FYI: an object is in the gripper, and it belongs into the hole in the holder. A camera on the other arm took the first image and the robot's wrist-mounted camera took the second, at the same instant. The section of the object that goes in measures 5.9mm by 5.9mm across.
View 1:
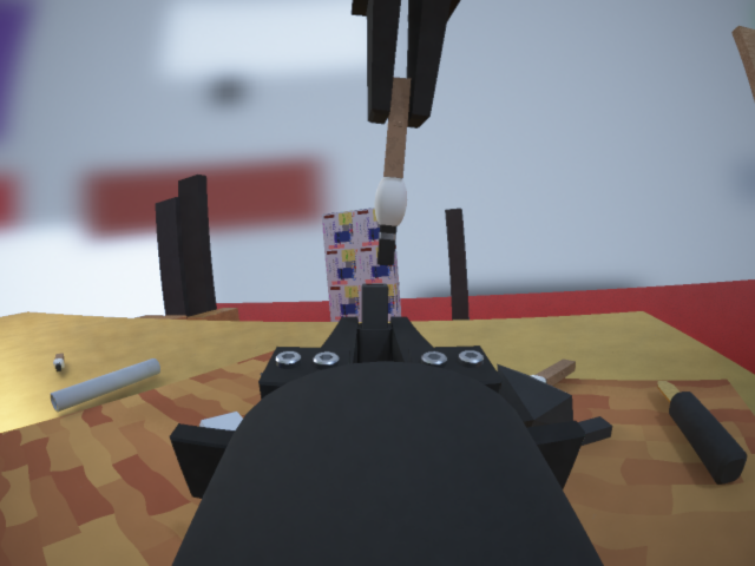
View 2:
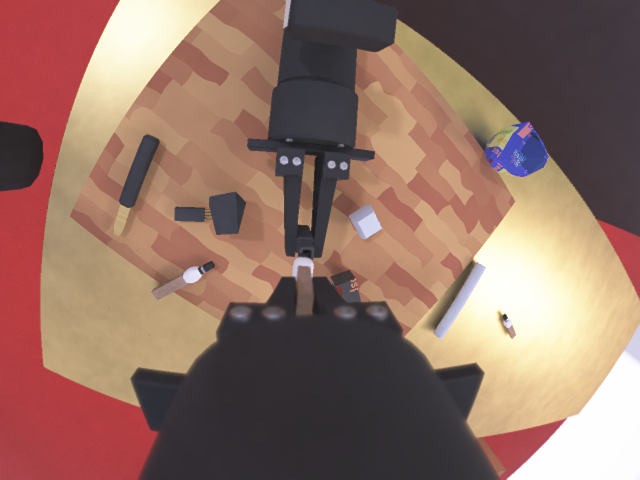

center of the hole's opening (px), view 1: [374, 284]
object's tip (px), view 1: [385, 264]
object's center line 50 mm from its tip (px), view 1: [397, 126]
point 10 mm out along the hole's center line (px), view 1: [374, 256]
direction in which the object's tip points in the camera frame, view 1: [-0.08, 0.98, 0.17]
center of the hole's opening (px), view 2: [306, 254]
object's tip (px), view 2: [302, 257]
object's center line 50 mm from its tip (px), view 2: [303, 289]
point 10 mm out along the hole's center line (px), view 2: [308, 260]
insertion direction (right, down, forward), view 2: [-0.12, -0.34, 0.93]
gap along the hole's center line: 7.2 mm
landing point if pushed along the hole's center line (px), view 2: [301, 253]
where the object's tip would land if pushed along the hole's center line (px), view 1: [384, 284]
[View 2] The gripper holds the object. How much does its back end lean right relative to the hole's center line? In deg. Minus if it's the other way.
-3
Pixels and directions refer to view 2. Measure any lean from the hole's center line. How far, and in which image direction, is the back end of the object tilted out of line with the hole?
3° to the left
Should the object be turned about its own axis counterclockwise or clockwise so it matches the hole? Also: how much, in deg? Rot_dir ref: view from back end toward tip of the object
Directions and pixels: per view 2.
Can't tell exactly from this view: somewhere between 5 degrees clockwise and 24 degrees counterclockwise. A closer look or another angle would help.
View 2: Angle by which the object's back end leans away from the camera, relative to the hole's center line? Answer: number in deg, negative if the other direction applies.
-7
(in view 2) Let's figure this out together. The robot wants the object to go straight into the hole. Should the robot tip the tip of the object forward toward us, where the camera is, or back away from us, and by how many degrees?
Forward toward us, 7 degrees.
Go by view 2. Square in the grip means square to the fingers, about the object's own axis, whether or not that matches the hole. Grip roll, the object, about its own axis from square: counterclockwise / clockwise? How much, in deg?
Unclear from this view: probably between 21 degrees clockwise and 7 degrees counterclockwise. I'd look again from closer, or from another side.
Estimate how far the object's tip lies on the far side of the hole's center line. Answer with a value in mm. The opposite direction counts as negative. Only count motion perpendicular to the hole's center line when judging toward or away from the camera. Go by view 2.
-1.5
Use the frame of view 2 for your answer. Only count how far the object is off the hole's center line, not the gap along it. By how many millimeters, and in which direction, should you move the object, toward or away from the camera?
1.5 mm away from the camera
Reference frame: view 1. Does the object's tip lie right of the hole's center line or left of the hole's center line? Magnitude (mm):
right, 3.6 mm
